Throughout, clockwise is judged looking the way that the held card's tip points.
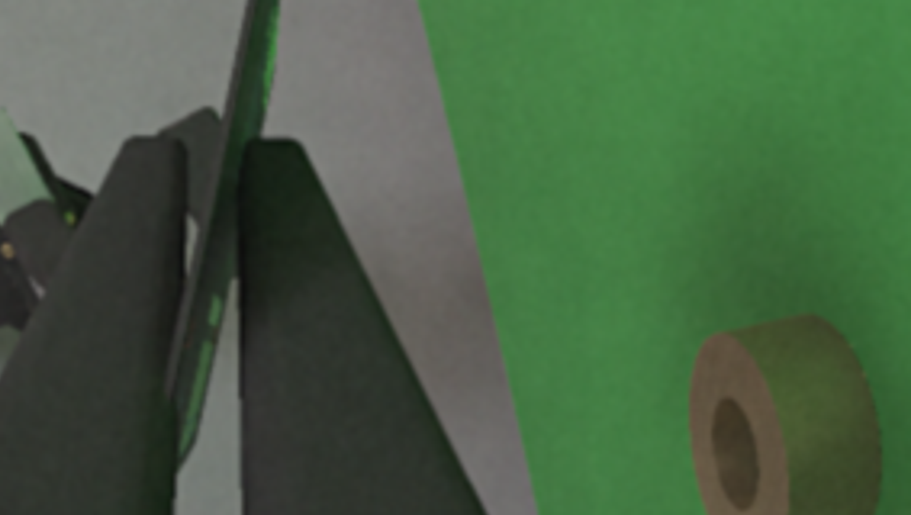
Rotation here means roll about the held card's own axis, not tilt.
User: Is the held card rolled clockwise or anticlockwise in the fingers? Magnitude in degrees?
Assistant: 11° clockwise
